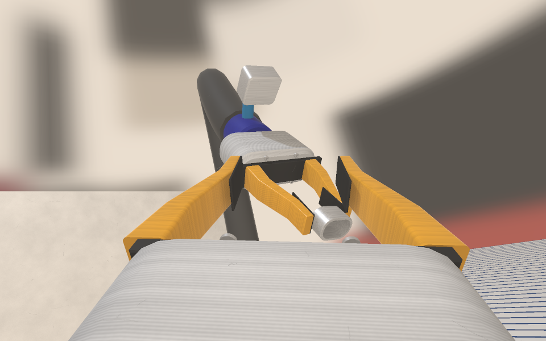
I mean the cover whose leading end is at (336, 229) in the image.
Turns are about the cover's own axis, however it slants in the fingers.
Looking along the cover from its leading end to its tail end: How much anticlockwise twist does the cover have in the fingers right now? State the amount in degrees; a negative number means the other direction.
-10
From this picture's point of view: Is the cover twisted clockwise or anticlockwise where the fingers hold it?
clockwise
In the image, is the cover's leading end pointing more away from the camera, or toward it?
toward
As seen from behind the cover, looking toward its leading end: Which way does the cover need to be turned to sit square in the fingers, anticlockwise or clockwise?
clockwise
